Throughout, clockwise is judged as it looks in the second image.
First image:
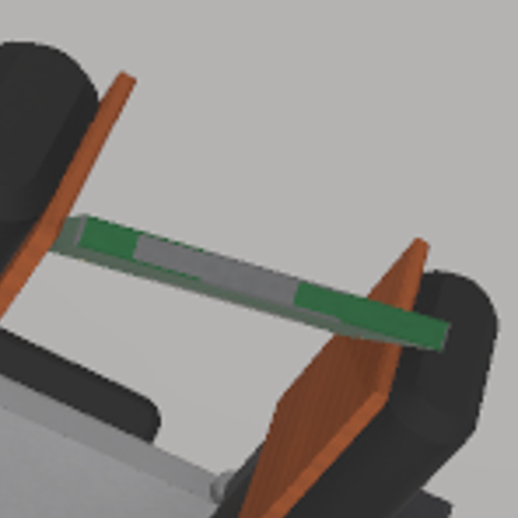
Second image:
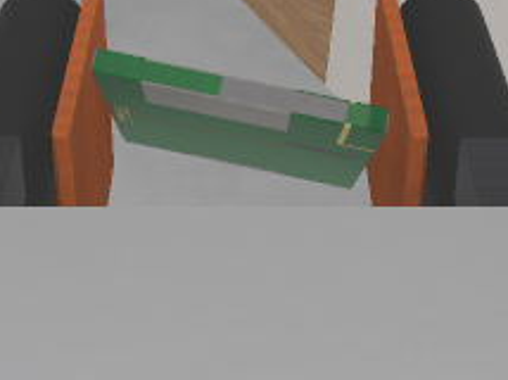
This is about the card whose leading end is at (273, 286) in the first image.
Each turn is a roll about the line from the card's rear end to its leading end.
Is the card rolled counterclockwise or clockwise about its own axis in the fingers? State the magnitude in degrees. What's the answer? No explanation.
12 deg clockwise
